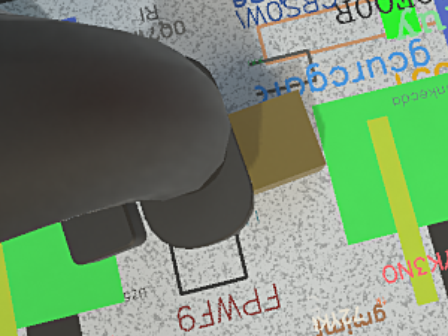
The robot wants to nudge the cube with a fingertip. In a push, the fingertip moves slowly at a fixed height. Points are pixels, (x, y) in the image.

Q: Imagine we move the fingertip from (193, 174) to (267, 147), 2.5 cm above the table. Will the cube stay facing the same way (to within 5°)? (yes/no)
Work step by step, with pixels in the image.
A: In the image, it goes mostly right.
The center of mass is at (274, 144).
The push's line passes through the center of mass.
Pushing right, through the center of mass, slides it with almost no turn.
Answer: yes
